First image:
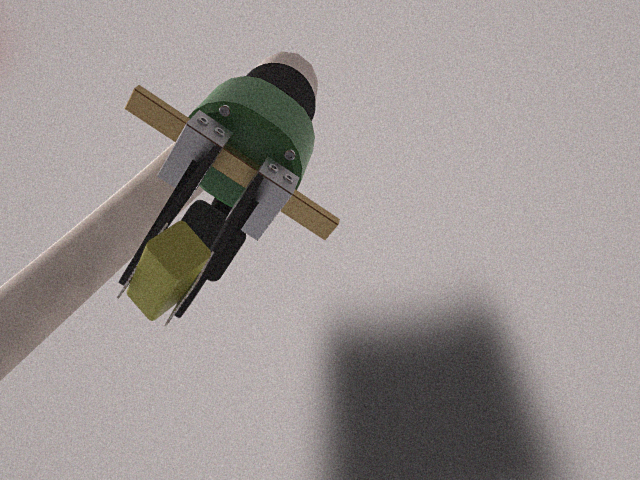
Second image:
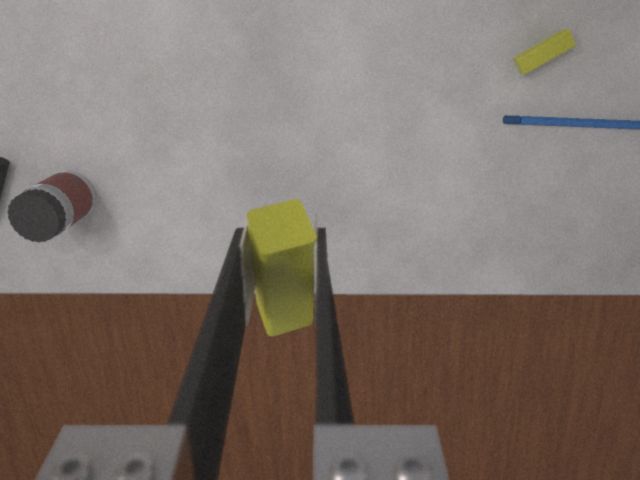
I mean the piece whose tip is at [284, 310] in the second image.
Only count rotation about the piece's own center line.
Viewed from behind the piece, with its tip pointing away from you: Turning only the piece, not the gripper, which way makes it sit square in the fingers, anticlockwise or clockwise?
Clockwise

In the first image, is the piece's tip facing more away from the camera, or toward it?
Toward

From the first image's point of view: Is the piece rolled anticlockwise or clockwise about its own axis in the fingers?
Clockwise
